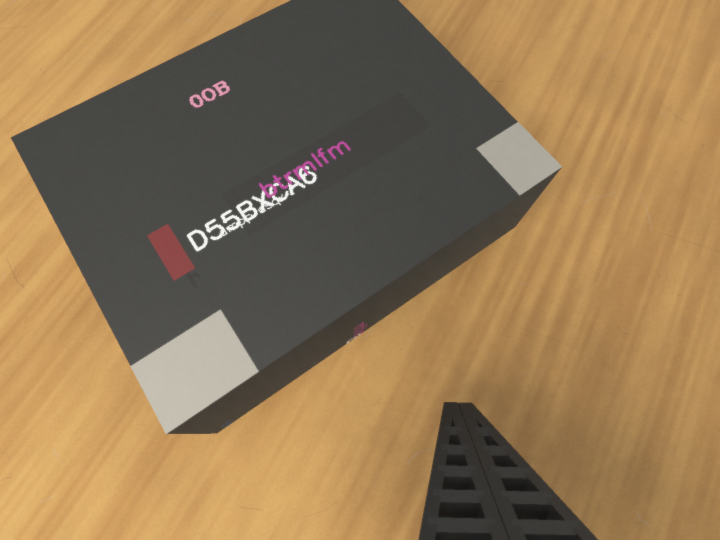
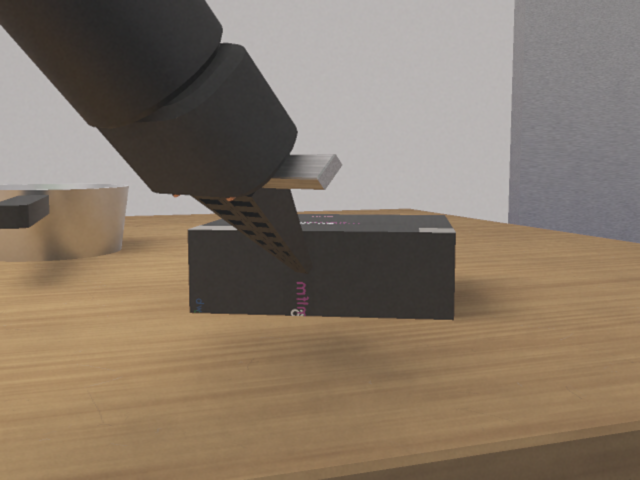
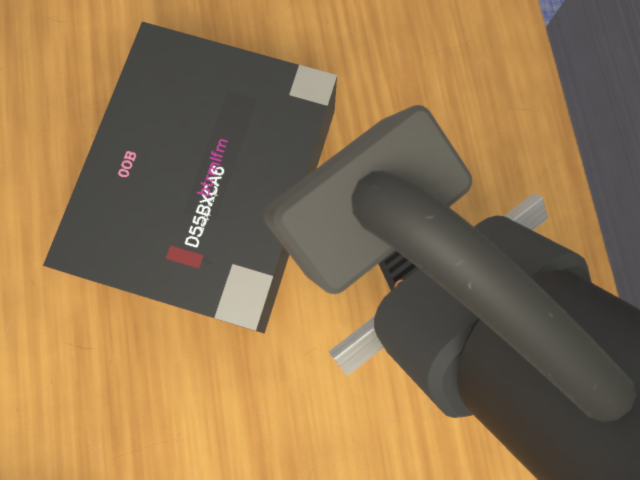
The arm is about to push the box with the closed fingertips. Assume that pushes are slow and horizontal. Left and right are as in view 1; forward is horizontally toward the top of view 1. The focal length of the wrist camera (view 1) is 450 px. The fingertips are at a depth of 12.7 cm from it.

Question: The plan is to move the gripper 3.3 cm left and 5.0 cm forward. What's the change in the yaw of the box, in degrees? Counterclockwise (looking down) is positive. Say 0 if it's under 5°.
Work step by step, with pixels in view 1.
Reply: The push goes from [457, 408] to [342, 245].
In view 1, it goes mostly up.
The center of mass is at [293, 187]. Projected to the push's height, it's at [290, 175].
The push's line passes through the center of mass.
Pushing up, through the center of mass, slides it with almost no turn.
Answer: 0

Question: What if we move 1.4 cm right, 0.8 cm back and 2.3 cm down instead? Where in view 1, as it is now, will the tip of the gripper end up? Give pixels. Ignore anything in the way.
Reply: [487, 438]

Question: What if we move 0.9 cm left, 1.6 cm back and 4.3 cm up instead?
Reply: [464, 487]

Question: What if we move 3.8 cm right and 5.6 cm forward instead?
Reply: [561, 228]
